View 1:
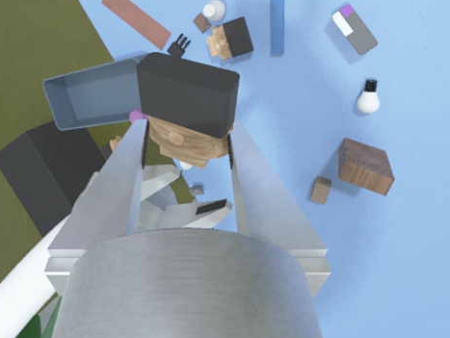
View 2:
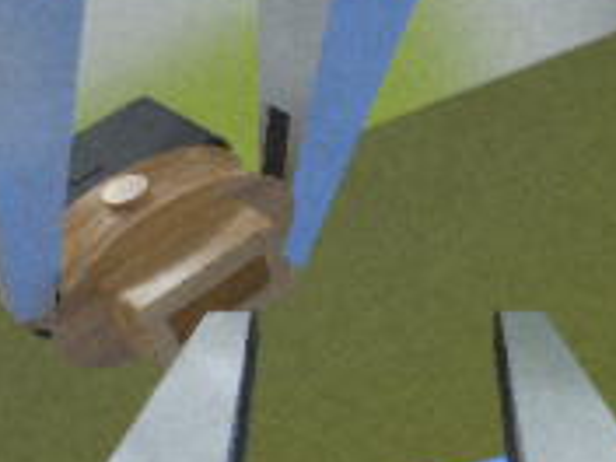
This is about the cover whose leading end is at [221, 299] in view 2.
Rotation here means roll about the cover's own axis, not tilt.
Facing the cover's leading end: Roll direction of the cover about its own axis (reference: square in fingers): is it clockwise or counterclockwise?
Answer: Counterclockwise
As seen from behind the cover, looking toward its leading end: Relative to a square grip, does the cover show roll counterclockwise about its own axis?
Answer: No
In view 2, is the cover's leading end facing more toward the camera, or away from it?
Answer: Toward
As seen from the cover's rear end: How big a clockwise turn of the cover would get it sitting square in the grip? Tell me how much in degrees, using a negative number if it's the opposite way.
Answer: -26
